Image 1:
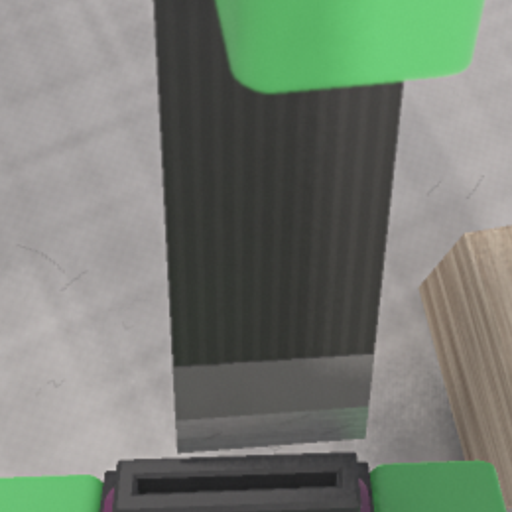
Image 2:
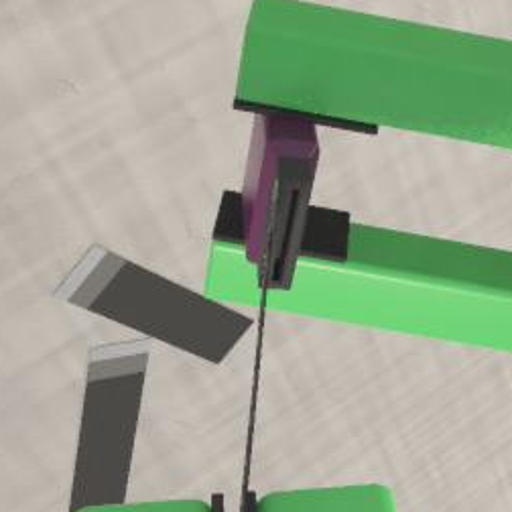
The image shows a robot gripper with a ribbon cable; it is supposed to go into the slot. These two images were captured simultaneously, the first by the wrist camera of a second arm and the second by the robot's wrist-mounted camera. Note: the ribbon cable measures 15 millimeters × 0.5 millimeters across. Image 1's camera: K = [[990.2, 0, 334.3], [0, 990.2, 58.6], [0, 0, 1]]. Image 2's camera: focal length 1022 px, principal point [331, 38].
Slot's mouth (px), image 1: [238, 480]
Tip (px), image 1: [272, 443]
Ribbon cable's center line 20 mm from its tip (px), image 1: [277, 260]
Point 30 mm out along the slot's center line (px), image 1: [238, 227]
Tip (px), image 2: [270, 226]
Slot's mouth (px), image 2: [285, 237]
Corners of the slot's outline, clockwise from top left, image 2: [290, 190], [299, 191], [280, 282], [271, 281]
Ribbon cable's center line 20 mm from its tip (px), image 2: [259, 337]
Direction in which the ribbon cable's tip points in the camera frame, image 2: [0.01, -0.47, 0.88]
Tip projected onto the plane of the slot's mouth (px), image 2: [270, 220]
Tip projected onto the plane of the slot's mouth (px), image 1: [271, 450]
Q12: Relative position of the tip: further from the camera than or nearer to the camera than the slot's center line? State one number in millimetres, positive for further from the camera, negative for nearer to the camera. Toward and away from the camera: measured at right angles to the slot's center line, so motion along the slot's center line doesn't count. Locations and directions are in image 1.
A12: 2.5
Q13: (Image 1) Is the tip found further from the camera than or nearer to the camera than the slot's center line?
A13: Further
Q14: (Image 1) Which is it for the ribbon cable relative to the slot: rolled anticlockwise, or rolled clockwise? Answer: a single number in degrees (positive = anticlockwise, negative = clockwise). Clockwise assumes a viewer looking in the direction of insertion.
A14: 3
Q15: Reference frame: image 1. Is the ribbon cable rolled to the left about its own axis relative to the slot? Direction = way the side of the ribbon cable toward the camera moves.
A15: No
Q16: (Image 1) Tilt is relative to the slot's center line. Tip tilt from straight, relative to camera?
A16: 7° toward the camera.
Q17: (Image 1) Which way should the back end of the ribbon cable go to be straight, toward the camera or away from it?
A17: Toward the camera, by 7°.
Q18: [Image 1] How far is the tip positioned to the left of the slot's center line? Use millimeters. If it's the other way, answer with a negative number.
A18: -2.6
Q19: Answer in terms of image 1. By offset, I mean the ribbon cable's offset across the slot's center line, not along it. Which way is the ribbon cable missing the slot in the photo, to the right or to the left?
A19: It's missing it to the right.
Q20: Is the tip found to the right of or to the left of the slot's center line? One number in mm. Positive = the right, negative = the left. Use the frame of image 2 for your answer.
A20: -1.7
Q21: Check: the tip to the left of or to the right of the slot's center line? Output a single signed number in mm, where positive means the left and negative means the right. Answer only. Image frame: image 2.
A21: 1.7
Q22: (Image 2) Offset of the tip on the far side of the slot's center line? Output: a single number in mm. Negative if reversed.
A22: -3.2
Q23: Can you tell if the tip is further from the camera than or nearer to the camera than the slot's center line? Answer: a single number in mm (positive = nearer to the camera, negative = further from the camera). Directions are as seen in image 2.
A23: 3.2
